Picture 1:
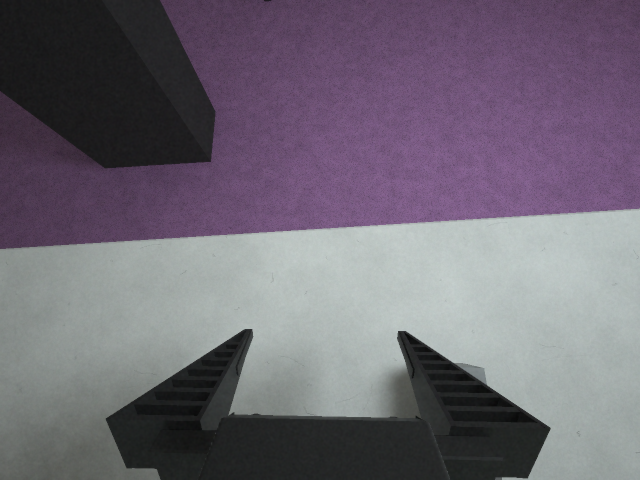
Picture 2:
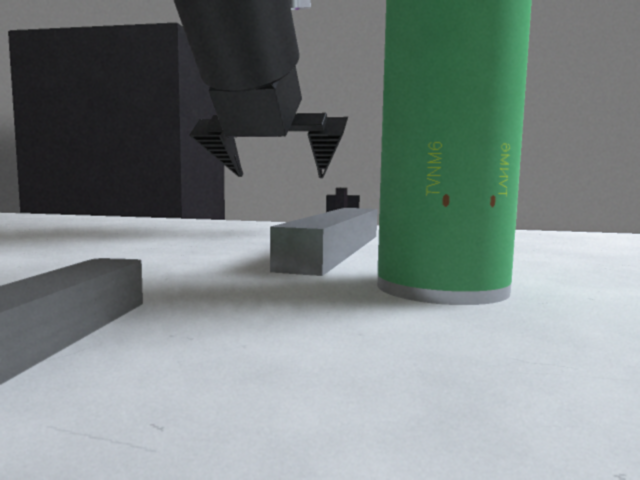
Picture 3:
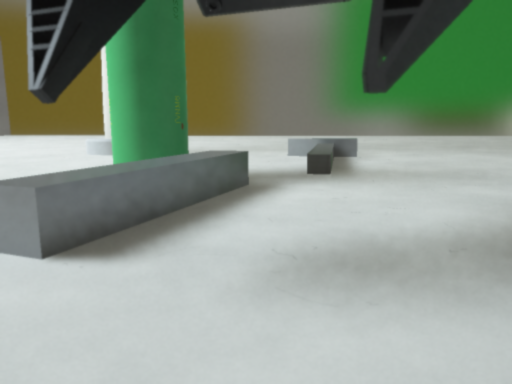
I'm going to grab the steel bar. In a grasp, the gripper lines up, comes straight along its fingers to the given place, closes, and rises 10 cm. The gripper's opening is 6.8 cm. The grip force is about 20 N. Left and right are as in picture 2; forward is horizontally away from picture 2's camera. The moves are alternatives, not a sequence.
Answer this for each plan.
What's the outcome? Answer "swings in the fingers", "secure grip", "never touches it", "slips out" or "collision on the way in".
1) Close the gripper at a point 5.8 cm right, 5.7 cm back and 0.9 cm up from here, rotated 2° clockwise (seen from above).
never touches it
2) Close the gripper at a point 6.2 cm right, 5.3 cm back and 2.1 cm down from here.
never touches it
